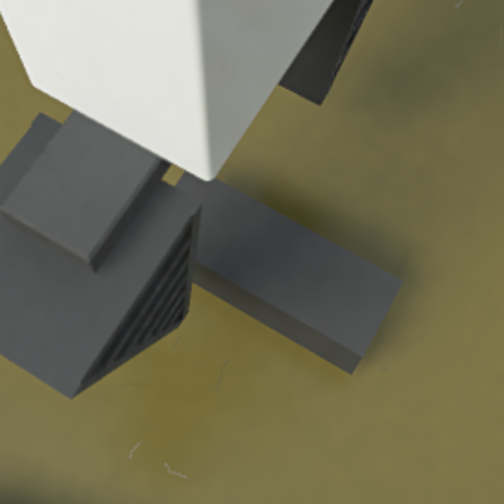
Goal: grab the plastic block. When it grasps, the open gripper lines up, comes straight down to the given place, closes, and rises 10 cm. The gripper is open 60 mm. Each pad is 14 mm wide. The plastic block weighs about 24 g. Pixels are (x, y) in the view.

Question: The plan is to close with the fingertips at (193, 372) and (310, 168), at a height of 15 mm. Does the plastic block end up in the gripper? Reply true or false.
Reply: true
